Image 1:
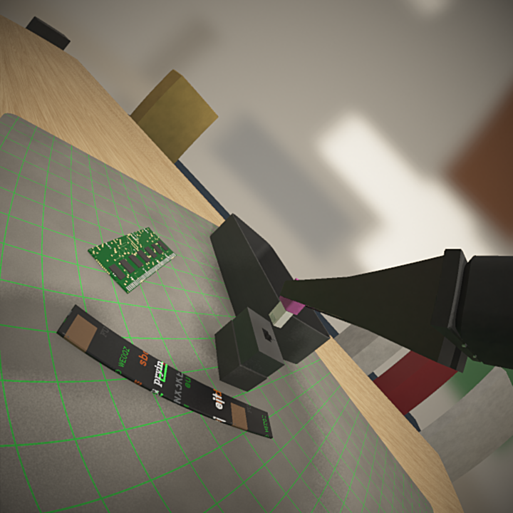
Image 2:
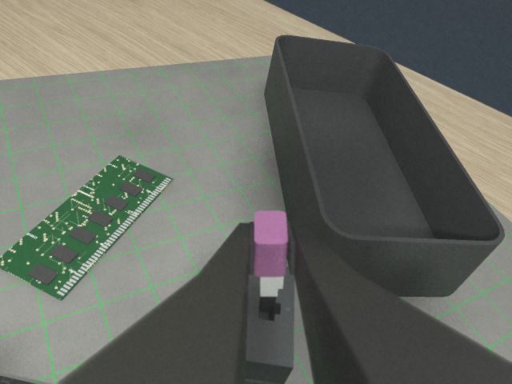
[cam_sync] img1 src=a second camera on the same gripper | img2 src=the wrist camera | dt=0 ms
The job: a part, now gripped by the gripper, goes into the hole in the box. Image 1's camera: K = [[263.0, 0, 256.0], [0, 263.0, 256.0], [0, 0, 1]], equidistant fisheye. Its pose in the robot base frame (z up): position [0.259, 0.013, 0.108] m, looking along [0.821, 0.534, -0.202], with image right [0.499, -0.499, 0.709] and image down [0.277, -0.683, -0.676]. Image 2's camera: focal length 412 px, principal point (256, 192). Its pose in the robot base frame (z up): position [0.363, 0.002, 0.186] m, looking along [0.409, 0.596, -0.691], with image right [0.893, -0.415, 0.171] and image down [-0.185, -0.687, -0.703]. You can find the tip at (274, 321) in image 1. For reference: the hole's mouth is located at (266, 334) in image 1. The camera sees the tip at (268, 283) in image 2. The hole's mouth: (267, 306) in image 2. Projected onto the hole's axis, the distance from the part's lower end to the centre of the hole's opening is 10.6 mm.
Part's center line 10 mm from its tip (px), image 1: (283, 311)
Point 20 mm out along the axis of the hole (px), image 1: (287, 317)
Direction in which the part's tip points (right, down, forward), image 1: [-0.58, 0.77, 0.27]
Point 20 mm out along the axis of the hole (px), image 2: (277, 279)
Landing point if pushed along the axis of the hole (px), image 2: (263, 297)
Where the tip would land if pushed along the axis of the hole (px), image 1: (263, 330)
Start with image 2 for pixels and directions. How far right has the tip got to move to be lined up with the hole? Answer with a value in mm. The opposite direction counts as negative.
3
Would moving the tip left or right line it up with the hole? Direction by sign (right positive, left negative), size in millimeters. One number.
3
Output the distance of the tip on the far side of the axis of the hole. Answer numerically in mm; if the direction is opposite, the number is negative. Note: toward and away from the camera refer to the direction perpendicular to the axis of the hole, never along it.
3
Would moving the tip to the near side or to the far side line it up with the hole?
Near side
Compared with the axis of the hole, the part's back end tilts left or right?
Left
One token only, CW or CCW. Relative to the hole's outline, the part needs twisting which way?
CW
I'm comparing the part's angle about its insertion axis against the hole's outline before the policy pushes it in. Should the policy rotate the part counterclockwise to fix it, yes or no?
No.
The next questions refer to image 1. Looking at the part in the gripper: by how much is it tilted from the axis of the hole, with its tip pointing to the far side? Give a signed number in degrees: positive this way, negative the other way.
6
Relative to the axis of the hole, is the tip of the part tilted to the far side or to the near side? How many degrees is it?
6° to the far side
